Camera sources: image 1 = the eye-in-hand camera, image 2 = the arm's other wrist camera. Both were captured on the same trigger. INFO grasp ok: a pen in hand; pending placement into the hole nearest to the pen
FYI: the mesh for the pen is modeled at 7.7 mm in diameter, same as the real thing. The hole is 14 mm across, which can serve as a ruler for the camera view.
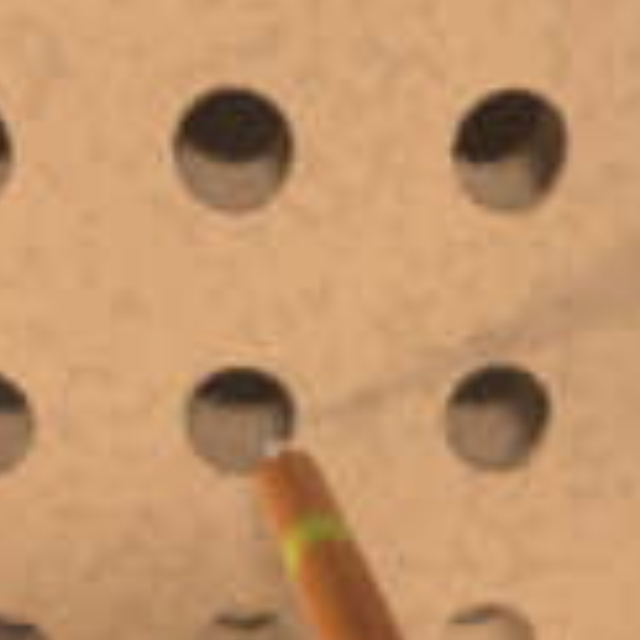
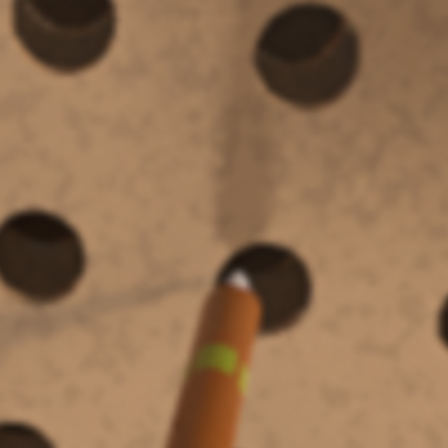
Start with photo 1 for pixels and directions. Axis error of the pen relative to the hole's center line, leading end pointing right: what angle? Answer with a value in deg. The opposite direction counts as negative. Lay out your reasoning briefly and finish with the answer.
Leading end at (273, 442)
50 mm back along its center line: (347, 607)
If it were straight, that would be at (288, 618)
The difference has a component of 59.7 px right
At about 9.88 px/mm, that's 59.7 / 9.88 = 6.0 mm
Its rear end leans asin(6.0 / 50) = 7° that way, so its leading end points left
=> -7

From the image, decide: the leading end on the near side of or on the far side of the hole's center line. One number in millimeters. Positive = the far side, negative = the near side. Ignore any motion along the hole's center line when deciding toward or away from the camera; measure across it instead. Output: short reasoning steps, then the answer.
Photo 1: leading end at (273, 442), hole at (241, 421)
Photo 2: leading end at (238, 274), hole at (263, 290)
Let g be the gap along the axis, d the offset away from photo 1's camera, and s the offset to the right in photo 1
s ≈ 3.8 mm
In photo 1 it looks 2.6 mm out along the axis: 0.34 g + 0.94 d - 0.02 s = 2.6
In photo 2 it looks -2.6 mm out along the axis: 0.36 g - 0.9 d - 0.25 s = -2.6
Solving: g = 1.3 mm, d = 2.4 mm
=> +2.4

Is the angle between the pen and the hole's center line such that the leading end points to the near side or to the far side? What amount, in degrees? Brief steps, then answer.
Leading end at (273, 442)
50 mm back along its center line: (347, 607)
If it were straight, that would be at (288, 618)
The difference has a component of 6.2 px to the near side
At about 9.01 px/mm, that's 6.2 / 9.01 = 0.7 mm
Its rear end leans asin(0.7 / 50) = 1° that way, so its leading end points to the far side
=> 1 deg to the far side
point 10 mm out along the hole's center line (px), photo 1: (242, 451)
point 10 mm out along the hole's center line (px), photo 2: (267, 317)
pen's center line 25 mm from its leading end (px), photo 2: (222, 345)
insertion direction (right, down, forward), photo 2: [0.00, -0.55, 0.83]
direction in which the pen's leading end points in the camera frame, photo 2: [0.12, -0.55, 0.83]
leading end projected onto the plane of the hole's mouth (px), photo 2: (238, 271)
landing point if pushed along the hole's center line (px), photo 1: (272, 439)
